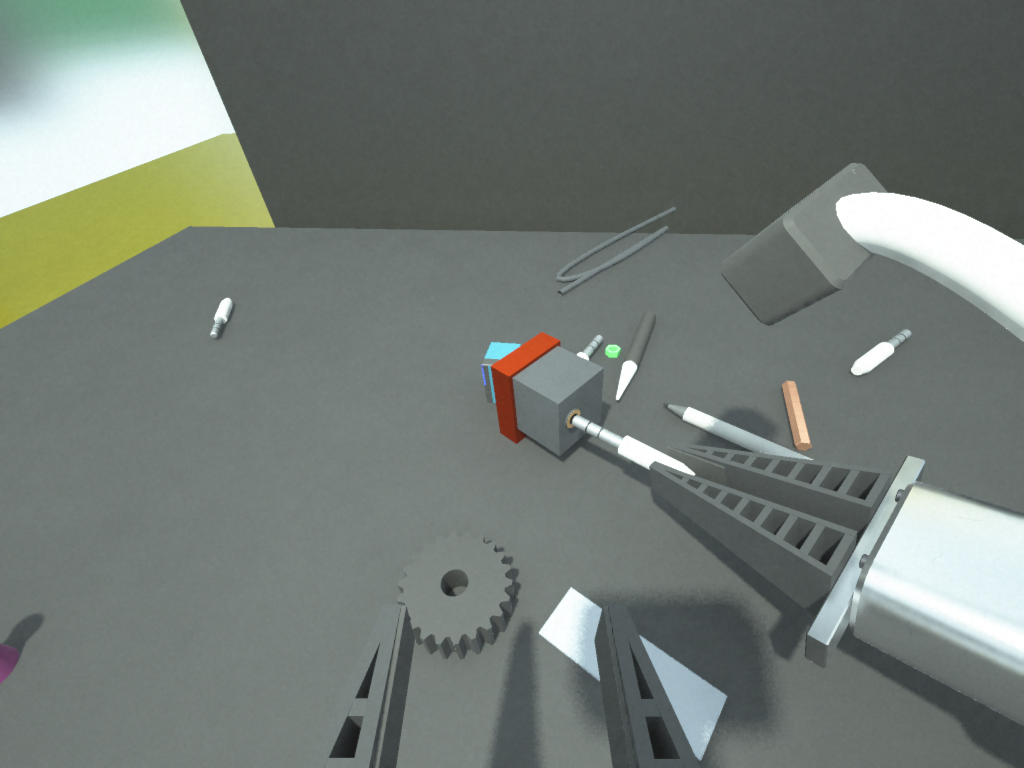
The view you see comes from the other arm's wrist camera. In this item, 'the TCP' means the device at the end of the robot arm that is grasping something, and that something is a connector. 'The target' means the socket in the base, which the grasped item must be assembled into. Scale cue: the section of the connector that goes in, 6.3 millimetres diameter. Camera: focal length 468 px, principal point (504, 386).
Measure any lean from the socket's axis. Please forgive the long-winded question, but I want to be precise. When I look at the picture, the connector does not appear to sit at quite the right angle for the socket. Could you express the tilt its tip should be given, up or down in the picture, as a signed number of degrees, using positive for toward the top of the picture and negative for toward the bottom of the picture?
+3°
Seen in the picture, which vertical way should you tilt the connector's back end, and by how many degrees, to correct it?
Down, 3°
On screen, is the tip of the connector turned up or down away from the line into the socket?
down
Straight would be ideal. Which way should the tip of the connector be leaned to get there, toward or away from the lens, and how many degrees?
Away from the lens, 6°
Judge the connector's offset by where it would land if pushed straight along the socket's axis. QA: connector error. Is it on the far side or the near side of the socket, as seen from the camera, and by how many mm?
Near side, 5.0 mm
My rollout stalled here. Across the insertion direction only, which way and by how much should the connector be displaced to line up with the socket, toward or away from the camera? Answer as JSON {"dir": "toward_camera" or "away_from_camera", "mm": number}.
{"dir": "away_from_camera", "mm": 5.0}
